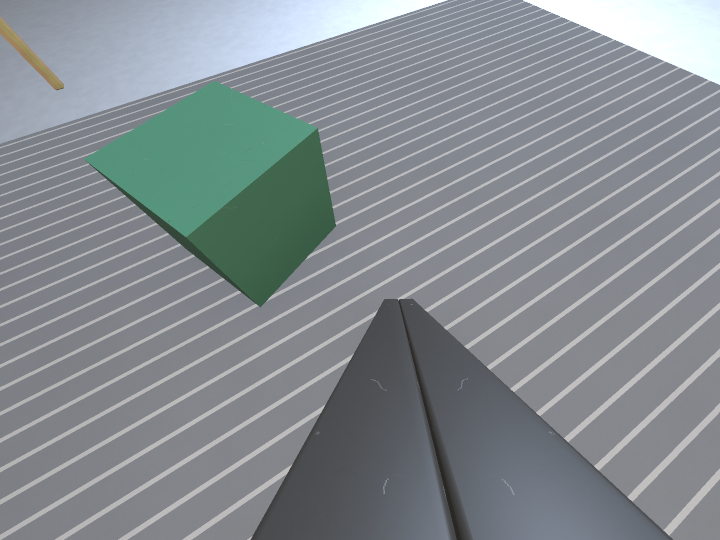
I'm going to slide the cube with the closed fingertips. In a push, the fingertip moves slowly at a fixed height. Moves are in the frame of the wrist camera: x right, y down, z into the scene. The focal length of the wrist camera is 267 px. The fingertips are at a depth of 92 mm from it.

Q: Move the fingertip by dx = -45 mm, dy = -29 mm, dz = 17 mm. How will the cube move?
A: It slides along with almost no turn.

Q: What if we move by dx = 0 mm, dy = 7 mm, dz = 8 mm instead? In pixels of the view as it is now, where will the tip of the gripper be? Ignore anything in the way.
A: (394, 332)

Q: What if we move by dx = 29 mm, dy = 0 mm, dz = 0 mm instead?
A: (480, 316)
